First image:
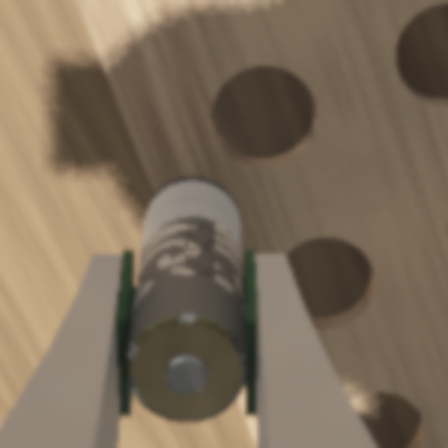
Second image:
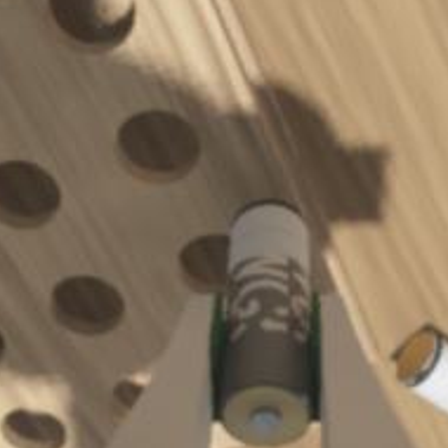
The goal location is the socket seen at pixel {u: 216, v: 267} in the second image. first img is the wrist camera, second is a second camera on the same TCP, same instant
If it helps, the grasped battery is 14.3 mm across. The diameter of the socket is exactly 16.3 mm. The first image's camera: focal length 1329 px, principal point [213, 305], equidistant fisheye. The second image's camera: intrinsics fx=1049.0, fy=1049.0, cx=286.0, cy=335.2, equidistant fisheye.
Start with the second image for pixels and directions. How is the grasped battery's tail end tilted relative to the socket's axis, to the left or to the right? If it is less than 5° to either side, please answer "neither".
neither
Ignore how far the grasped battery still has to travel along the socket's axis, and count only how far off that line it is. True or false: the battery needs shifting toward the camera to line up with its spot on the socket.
False
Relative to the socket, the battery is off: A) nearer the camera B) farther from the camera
A
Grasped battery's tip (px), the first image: [192, 220]
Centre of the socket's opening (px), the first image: [264, 116]
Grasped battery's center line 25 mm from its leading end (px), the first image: [190, 286]
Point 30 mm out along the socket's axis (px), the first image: [272, 181]
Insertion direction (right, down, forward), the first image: [0.00, -0.41, 0.91]
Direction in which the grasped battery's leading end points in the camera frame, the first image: [0.00, -0.41, 0.91]
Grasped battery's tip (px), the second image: [269, 229]
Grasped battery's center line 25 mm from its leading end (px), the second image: [267, 313]
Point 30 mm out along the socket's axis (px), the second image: [208, 366]
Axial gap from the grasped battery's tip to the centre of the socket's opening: 7.3 mm
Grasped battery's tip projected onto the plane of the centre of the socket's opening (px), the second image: [270, 208]
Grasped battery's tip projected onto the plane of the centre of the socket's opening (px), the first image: [193, 203]
